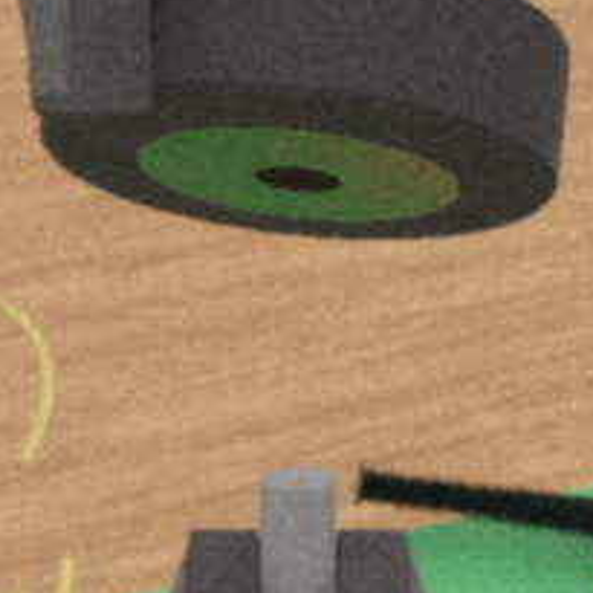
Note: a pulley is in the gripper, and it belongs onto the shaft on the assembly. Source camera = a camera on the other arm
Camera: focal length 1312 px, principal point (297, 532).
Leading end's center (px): (297, 179)
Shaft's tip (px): (297, 478)
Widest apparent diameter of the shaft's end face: 77 px
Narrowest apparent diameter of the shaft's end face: 24 px
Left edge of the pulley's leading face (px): (43, 154)
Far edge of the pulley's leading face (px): (290, 236)
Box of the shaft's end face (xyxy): [259, 466, 336, 490]
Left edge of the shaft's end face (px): (259, 478)
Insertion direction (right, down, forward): [0.00, 0.94, 0.35]
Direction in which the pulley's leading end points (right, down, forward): [-0.10, 1.00, 0.00]
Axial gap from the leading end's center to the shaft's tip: 35.3 mm
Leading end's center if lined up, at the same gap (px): (297, 179)
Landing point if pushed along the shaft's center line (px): (297, 478)
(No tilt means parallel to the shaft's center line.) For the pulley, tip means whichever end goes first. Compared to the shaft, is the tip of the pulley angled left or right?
Left.
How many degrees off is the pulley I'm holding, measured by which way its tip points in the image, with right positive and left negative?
-6°
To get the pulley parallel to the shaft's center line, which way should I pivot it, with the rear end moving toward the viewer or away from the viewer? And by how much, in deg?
Toward, 21°
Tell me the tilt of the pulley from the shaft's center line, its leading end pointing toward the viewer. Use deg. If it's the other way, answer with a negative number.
21
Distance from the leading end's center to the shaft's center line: 0.2 mm
